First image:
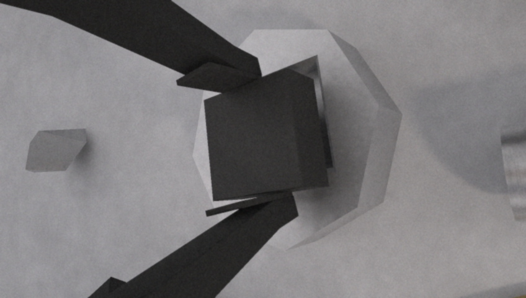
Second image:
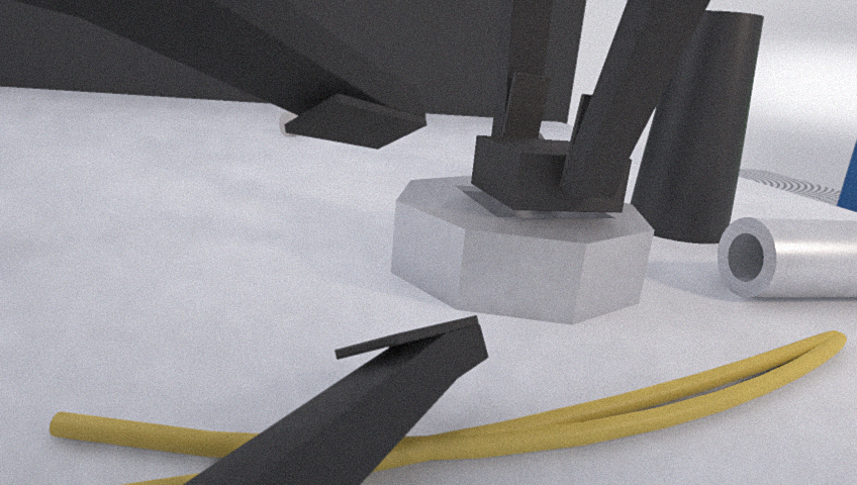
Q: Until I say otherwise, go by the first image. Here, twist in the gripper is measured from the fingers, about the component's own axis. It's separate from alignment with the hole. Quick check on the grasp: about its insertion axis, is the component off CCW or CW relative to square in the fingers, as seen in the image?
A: CW

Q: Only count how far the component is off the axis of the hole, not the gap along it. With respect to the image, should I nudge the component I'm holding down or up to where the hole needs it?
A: up

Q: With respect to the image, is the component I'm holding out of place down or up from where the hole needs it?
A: down

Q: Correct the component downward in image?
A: No

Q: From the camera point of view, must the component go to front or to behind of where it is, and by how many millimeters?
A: To behind, 3.5 mm

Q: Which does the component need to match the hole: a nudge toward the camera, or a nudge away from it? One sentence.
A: It needs a nudge away from the camera.

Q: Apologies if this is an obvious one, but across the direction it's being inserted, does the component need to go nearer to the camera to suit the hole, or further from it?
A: further
